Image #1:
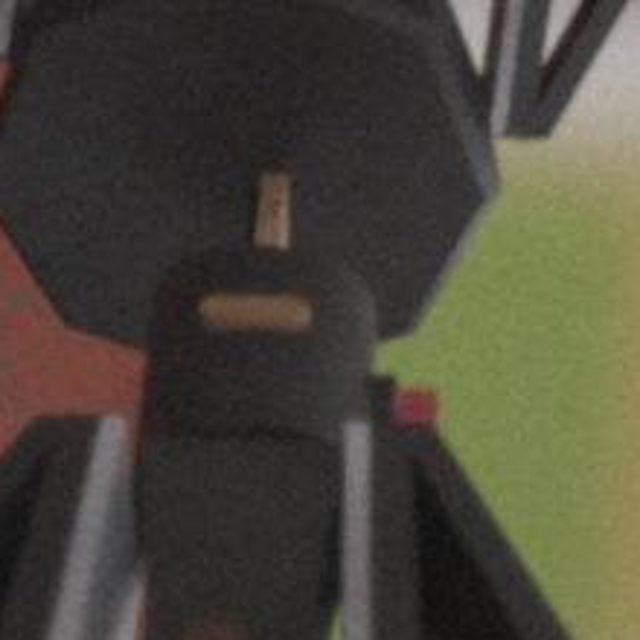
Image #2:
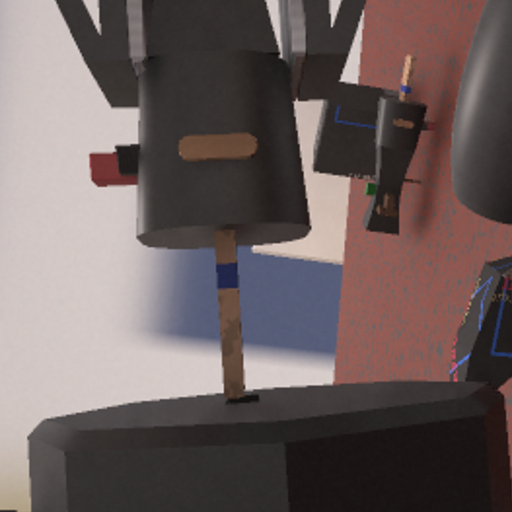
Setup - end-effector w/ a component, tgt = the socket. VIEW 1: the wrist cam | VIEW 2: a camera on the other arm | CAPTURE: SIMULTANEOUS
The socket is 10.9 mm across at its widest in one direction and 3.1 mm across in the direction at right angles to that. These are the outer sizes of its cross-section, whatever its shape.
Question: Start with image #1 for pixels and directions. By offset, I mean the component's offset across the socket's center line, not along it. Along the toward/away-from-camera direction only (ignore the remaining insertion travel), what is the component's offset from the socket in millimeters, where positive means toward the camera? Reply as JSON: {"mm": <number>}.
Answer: {"mm": 3.0}
